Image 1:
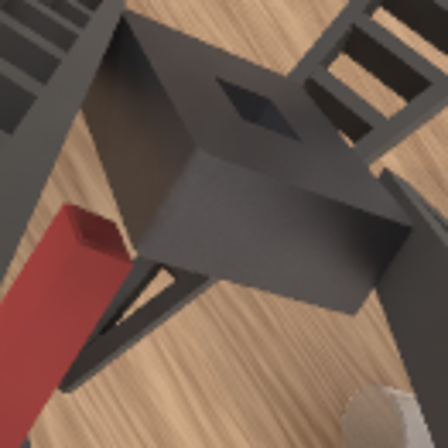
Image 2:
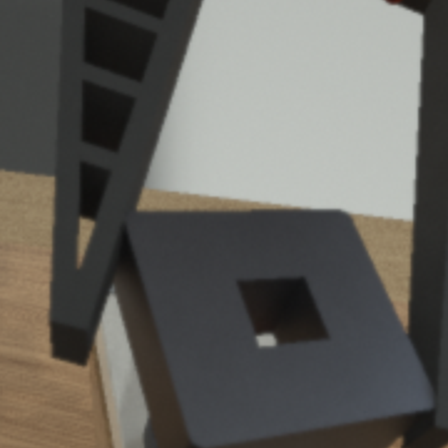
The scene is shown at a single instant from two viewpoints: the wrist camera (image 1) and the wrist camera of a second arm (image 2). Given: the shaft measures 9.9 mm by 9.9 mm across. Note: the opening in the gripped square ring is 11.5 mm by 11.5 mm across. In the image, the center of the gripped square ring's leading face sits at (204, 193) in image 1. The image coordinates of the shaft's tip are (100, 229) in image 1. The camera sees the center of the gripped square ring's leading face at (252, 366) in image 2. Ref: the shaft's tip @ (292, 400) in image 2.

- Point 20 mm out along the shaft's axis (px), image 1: (171, 114)
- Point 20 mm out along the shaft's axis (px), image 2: (331, 351)
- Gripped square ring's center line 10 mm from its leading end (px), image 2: (271, 331)
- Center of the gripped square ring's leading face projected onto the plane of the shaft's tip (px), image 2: (235, 395)
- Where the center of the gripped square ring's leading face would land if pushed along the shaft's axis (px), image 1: (161, 262)
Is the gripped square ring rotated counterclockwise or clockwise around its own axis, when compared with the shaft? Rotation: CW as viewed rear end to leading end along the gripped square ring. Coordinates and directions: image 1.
Counterclockwise
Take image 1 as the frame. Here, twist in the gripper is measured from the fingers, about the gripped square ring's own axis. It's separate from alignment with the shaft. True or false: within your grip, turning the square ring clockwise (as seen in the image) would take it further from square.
False
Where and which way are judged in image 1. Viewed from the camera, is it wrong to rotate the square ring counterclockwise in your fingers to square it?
Yes
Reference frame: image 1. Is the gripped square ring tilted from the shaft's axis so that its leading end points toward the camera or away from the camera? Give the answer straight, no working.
Away
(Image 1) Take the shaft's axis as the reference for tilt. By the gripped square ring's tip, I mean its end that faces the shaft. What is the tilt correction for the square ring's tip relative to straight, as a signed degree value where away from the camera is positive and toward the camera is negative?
-6.6°
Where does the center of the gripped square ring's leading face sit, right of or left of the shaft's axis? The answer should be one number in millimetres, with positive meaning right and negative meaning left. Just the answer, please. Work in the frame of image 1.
10.2
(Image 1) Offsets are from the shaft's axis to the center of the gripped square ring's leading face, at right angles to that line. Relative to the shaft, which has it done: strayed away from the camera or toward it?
away
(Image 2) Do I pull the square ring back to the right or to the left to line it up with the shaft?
right
